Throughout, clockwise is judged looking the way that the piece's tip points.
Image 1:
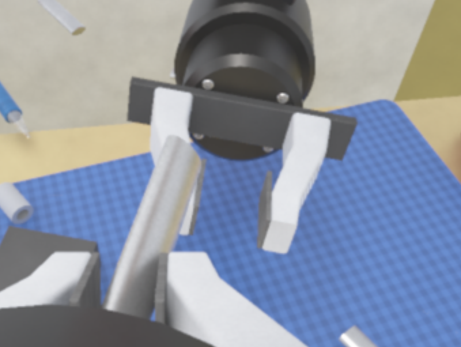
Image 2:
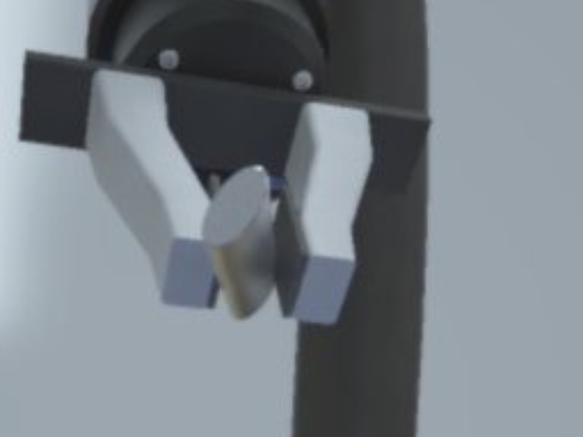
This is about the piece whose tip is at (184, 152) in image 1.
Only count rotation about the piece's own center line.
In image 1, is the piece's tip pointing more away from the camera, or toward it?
away

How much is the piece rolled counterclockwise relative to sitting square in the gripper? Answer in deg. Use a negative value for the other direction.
31

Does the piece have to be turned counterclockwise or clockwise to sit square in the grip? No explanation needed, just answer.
clockwise
